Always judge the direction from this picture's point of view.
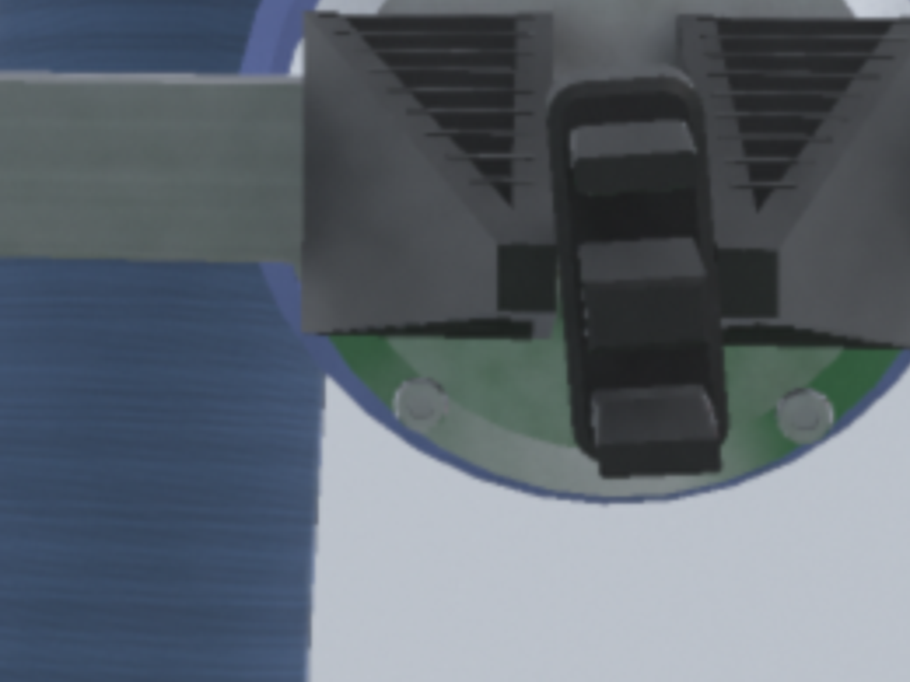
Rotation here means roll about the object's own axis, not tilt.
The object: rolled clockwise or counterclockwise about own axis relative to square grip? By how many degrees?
4.9 degrees counterclockwise
